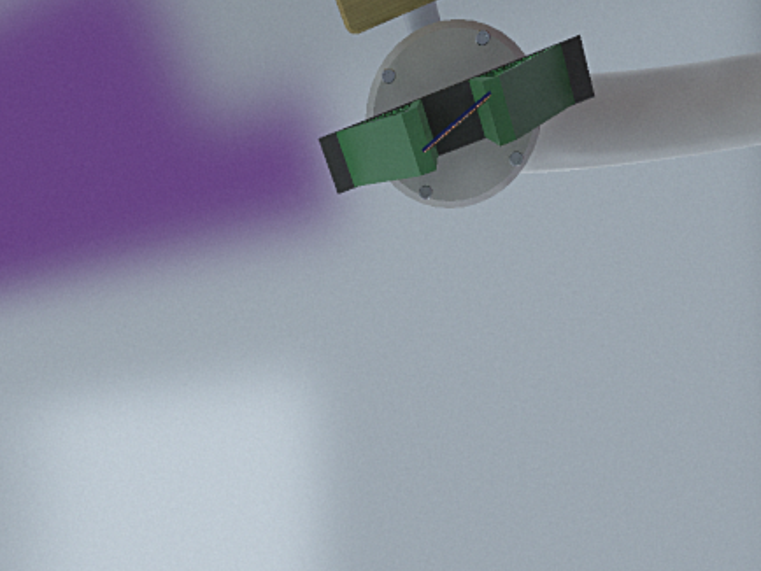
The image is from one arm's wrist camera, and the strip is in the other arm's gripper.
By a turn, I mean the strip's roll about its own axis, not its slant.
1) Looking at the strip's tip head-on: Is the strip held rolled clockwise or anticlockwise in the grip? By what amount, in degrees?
20° anticlockwise
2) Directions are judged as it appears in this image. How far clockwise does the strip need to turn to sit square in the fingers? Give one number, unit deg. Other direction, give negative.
+20
